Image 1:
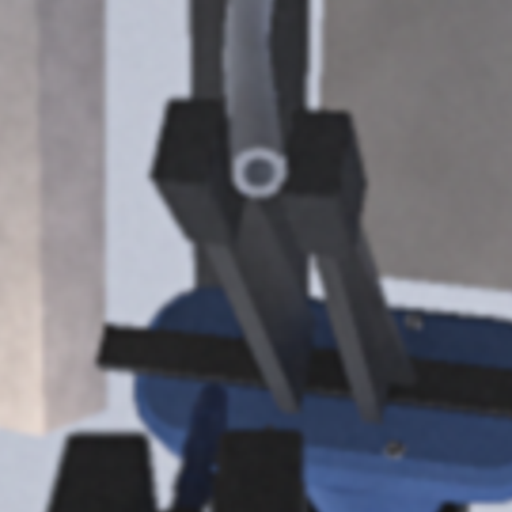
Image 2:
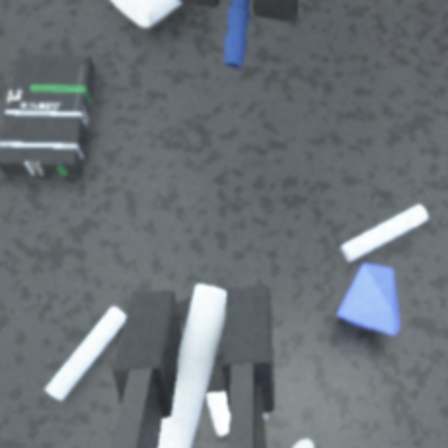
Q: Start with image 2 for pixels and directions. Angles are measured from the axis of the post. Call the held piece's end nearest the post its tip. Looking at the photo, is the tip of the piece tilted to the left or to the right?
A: To the right.

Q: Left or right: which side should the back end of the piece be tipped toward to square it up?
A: Right

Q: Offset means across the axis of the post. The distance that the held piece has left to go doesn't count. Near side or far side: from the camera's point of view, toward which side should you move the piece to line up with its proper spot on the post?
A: Near side

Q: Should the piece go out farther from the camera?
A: No

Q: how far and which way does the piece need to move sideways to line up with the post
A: 1 mm left

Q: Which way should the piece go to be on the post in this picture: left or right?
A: left
